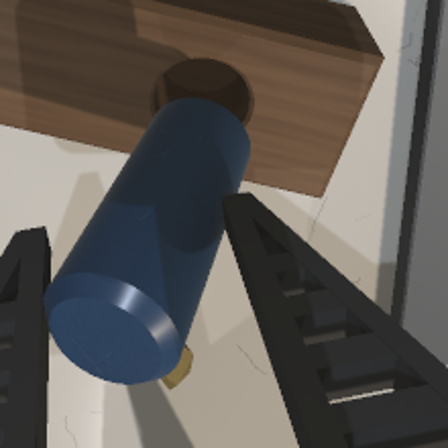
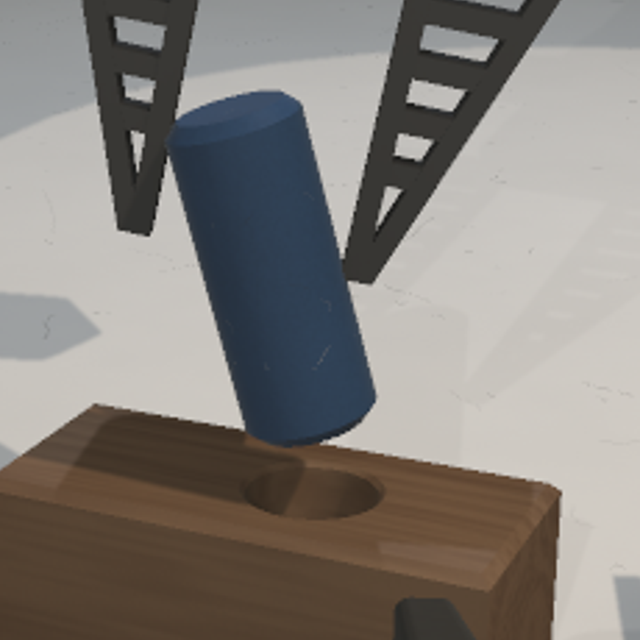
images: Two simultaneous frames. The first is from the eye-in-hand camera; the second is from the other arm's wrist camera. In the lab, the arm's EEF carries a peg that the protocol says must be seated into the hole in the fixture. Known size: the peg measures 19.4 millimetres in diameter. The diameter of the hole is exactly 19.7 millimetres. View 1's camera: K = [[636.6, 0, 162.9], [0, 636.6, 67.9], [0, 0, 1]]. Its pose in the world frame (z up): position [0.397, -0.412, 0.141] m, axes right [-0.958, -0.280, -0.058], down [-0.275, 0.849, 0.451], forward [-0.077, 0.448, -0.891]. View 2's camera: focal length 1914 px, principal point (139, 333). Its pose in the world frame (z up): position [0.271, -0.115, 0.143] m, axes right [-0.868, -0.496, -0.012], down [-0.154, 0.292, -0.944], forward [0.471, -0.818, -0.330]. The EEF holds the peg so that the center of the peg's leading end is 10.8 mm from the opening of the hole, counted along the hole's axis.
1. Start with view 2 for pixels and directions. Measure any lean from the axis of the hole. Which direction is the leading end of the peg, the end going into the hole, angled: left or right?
right
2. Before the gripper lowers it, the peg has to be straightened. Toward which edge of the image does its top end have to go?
Right
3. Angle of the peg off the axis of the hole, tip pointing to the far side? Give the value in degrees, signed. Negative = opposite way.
0
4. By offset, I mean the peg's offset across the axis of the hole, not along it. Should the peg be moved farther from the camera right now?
Yes
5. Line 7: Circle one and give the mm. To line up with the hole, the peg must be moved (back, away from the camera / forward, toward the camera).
Back, away from the camera, 1.2 mm
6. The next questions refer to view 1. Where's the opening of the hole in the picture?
(201, 103)
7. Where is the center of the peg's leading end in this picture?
(202, 136)
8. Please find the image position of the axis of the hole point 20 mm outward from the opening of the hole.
(201, 160)
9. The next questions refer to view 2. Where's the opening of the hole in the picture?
(312, 489)
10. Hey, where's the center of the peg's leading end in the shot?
(313, 423)
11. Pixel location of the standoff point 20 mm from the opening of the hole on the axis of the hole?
(314, 360)
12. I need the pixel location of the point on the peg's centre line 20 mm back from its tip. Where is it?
(279, 295)
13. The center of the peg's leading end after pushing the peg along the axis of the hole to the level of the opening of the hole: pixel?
(312, 492)
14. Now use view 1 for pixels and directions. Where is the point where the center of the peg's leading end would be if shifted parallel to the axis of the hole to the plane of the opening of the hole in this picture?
(202, 108)
